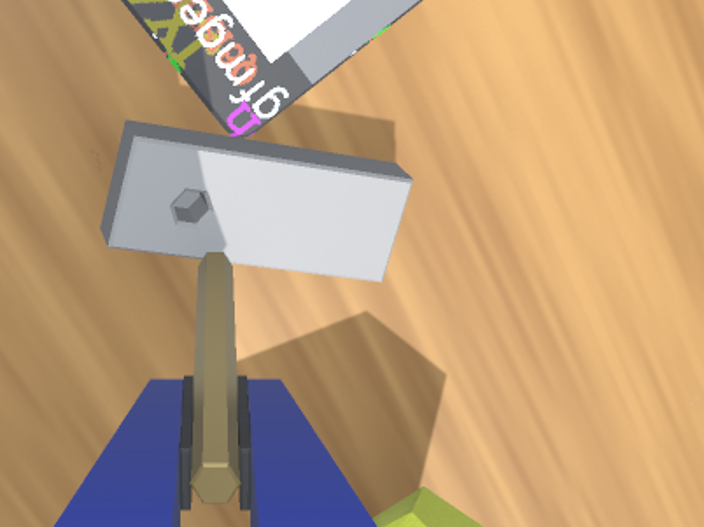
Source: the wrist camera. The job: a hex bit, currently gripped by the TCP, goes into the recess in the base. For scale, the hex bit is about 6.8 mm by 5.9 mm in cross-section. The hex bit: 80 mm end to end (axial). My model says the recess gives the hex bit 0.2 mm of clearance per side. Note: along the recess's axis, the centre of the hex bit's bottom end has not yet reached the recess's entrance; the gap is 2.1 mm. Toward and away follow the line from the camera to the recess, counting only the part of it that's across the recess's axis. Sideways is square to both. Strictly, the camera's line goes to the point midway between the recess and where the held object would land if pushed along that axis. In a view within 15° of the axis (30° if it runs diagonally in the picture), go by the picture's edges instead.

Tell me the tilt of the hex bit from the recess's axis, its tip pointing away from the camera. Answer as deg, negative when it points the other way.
10.9

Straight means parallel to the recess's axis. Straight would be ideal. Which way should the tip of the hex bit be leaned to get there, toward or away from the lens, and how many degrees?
Toward the lens, 10.9°

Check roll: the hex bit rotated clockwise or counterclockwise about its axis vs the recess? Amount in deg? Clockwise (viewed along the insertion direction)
13.6 degrees counterclockwise

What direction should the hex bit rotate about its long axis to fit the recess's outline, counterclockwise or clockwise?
clockwise

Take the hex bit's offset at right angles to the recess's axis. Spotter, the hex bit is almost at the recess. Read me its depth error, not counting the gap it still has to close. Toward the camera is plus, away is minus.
-12 mm

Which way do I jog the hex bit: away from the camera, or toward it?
toward

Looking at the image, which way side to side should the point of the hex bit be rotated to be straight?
Left

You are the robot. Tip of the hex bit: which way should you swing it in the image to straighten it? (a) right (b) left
b
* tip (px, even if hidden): [215, 265]
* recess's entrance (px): [192, 208]
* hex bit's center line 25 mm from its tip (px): [215, 317]
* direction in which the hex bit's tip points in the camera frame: [0.00, -0.24, 0.97]
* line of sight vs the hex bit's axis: 21.0 degrees
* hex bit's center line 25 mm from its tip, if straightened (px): [249, 327]
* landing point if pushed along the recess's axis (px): [212, 261]
